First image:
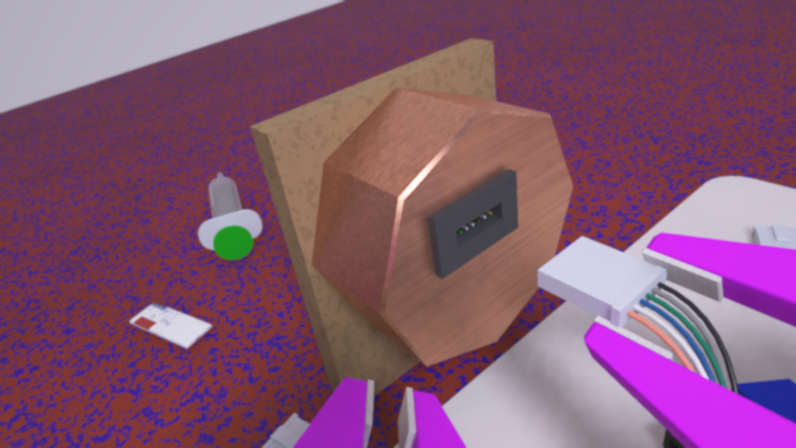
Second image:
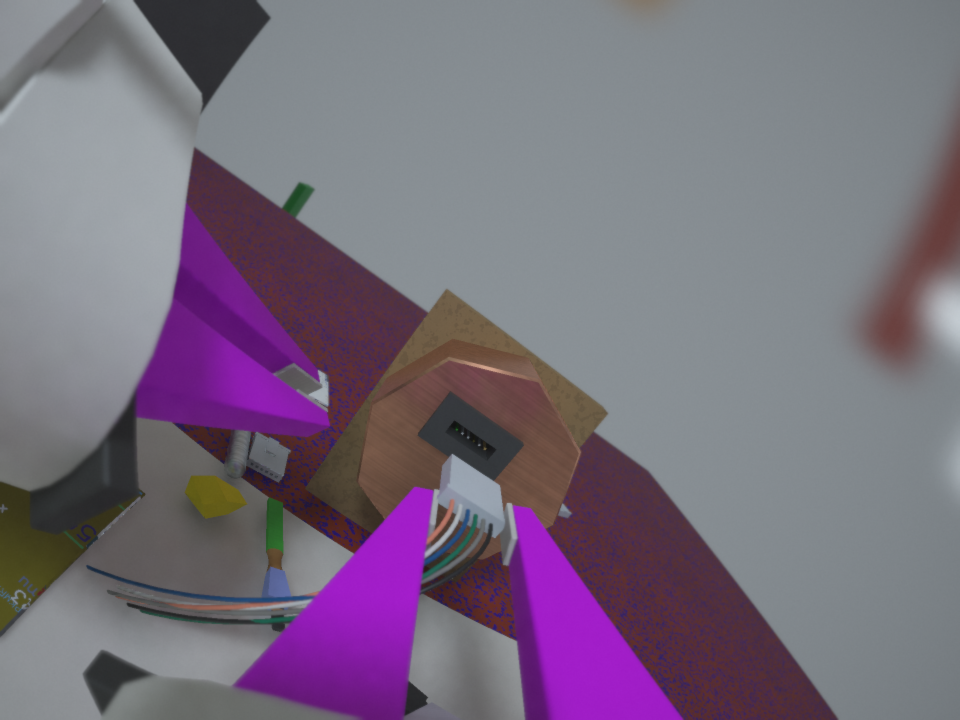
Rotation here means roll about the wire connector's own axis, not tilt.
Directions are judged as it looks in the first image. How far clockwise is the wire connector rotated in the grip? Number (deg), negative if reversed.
24
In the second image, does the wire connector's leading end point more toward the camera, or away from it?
away
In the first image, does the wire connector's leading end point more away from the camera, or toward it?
away
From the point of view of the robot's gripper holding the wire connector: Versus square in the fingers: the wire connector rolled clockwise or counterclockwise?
clockwise
